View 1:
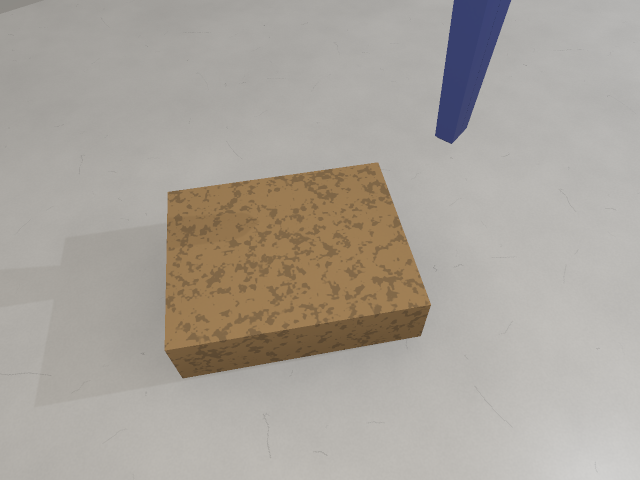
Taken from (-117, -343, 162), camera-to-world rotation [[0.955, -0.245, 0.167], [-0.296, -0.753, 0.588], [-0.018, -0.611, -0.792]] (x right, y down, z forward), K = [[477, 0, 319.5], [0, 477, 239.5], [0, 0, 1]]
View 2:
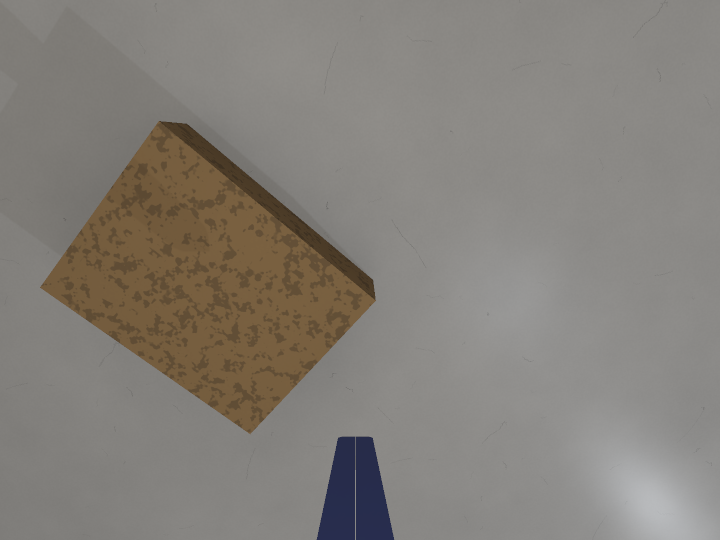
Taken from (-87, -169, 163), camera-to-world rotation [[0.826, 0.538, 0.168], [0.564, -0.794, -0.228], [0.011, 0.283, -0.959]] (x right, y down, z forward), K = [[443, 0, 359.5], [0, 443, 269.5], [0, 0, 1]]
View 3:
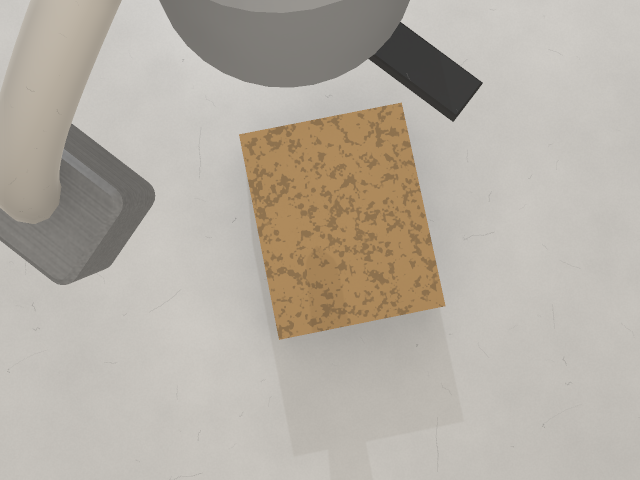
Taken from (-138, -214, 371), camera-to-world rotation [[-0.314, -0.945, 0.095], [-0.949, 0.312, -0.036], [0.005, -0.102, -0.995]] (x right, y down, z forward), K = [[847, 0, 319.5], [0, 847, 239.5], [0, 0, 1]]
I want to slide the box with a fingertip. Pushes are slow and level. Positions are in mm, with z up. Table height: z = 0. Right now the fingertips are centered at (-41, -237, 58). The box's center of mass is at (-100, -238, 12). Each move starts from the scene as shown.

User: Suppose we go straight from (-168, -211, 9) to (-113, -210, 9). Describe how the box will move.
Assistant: It slides, and turns clockwise by about 25° (seen from above).

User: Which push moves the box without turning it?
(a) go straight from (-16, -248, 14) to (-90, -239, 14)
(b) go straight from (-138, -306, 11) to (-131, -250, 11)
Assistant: (a)

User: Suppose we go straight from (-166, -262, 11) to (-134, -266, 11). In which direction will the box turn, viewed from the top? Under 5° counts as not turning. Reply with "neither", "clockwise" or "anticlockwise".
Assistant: anticlockwise

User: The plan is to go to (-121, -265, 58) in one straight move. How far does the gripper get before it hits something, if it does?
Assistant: All the way

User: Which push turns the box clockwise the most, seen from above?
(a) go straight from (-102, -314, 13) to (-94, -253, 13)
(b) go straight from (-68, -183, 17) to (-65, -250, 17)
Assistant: (b)

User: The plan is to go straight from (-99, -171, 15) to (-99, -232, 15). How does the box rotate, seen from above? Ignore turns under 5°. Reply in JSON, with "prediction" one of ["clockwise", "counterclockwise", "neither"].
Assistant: {"prediction": "neither"}

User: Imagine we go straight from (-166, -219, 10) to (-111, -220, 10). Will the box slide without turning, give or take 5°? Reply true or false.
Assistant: false

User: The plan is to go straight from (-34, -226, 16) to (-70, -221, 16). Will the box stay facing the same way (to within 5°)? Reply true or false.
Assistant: false

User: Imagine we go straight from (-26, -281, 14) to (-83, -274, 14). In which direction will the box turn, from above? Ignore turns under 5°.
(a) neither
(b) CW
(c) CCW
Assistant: b

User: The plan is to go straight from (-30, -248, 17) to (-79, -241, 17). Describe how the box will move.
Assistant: It slides along with almost no turn.

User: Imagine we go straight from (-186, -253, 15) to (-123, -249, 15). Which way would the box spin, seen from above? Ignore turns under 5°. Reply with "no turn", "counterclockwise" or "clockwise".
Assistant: counterclockwise

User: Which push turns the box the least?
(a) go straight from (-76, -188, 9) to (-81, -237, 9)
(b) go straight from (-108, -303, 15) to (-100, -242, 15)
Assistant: (b)
